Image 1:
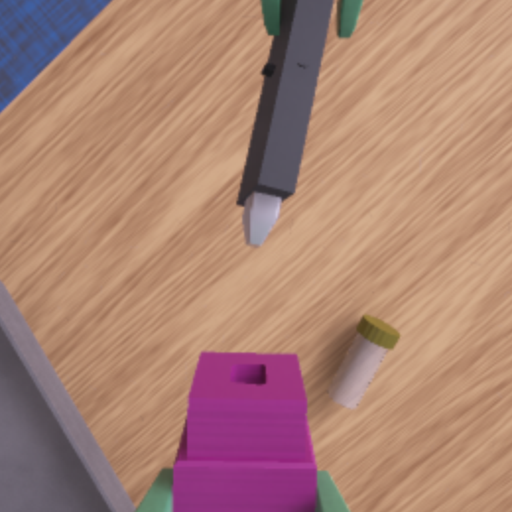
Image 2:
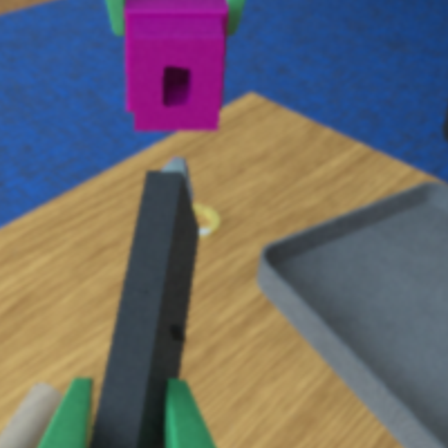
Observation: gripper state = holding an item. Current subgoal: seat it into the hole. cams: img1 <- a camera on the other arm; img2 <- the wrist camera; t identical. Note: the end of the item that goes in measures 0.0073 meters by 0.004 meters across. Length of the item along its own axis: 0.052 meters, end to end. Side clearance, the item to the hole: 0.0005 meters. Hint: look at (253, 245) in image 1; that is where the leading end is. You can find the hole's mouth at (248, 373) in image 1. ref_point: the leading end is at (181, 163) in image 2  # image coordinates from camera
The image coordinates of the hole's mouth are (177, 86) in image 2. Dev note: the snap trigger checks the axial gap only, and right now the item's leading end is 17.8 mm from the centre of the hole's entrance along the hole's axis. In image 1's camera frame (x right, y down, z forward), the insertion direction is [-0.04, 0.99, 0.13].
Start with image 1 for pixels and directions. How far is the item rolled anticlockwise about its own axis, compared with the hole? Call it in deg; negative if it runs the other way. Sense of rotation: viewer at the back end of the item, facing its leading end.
11
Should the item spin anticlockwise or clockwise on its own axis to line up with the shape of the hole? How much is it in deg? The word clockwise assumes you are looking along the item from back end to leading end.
Clockwise, 11°
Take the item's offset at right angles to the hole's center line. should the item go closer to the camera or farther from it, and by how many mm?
closer to the camera, 2.4 mm
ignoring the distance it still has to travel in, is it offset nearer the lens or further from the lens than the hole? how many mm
further from the lens, 2.4 mm
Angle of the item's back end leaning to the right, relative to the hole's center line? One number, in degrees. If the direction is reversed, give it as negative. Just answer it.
10
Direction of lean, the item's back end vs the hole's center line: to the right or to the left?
Right
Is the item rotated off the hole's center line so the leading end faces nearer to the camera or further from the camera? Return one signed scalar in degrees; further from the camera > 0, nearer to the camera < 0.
-18
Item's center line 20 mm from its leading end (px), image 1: (281, 113)
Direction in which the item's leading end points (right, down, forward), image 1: [-0.20, 0.96, -0.18]
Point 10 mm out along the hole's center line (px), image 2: (180, 120)
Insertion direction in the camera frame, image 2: [-0.02, -0.53, 0.85]
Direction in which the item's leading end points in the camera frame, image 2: [0.16, -0.75, 0.64]
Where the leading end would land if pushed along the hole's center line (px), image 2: (176, 98)
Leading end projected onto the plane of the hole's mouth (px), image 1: (249, 367)
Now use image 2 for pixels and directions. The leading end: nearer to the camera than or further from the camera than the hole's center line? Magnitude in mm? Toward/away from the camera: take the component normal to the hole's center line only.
Further, 2.4 mm
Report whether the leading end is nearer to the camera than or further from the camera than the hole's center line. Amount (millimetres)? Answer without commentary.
Further, 2.4 mm
